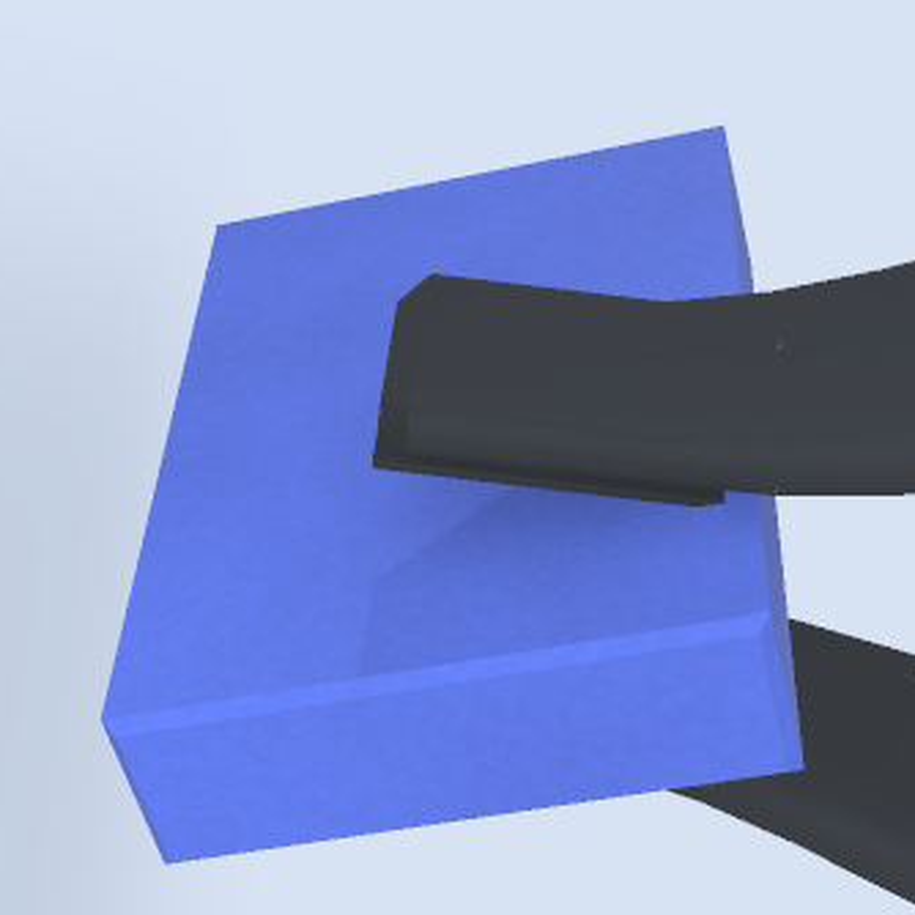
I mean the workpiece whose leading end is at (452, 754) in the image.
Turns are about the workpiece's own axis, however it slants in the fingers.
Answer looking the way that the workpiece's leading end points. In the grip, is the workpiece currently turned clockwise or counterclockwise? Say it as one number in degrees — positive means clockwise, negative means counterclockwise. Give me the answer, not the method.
19
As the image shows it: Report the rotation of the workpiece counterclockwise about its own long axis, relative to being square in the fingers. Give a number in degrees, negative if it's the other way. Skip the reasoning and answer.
19
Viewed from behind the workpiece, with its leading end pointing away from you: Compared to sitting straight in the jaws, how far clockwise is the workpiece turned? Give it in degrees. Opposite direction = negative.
19
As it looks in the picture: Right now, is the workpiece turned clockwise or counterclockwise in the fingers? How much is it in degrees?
Counterclockwise, 19°
